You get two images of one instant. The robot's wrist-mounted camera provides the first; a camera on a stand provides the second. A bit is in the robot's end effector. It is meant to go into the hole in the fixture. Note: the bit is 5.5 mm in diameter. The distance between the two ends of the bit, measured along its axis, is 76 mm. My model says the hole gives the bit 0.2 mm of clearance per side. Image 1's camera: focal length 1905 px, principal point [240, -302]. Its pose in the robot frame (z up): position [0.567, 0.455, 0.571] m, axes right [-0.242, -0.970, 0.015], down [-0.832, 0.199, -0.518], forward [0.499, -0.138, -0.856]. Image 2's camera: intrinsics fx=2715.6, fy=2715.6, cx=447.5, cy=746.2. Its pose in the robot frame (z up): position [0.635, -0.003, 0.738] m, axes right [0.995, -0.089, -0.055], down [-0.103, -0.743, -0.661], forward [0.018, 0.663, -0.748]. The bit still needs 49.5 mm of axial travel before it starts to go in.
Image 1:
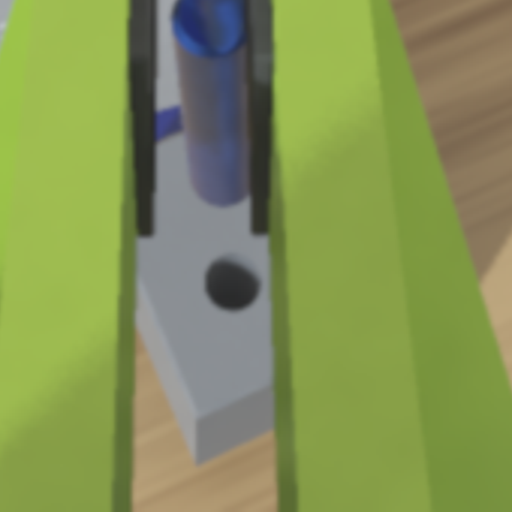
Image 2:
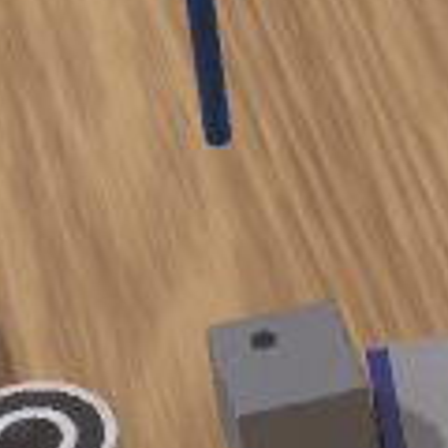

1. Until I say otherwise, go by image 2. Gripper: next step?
Shift the bit 0.003 m to the right and 0.002 m nearer to the camera. Then push it straight in.
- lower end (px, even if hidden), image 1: [223, 175]
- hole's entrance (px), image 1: [232, 282]
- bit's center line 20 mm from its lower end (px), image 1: [217, 90]
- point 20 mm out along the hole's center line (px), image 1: [235, 228]
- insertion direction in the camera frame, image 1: [-0.01, 0.52, 0.86]
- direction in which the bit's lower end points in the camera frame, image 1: [0.01, 0.52, 0.85]
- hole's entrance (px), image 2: [263, 340]
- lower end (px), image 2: [218, 140]
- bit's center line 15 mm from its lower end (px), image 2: [209, 74]
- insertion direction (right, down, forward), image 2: [0.05, 0.66, 0.75]
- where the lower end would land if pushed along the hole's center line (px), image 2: [246, 335]
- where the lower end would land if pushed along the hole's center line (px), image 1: [220, 321]

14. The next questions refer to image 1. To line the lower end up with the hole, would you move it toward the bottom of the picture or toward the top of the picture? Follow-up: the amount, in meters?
up, 0.004 m

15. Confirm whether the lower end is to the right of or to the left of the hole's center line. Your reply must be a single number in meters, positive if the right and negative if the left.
-0.001

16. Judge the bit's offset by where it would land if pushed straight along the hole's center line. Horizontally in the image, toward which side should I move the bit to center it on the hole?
The right.
